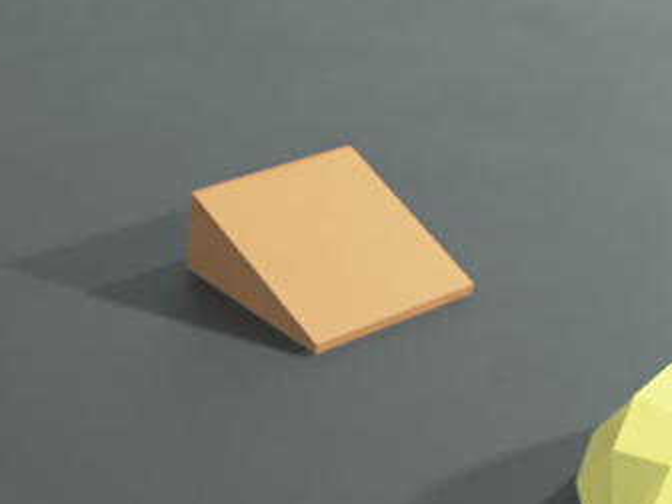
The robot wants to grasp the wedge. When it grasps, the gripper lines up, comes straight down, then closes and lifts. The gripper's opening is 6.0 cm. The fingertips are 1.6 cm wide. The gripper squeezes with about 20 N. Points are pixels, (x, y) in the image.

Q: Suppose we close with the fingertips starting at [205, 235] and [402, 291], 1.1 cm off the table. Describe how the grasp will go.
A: A finger hits the wedge on the way in.
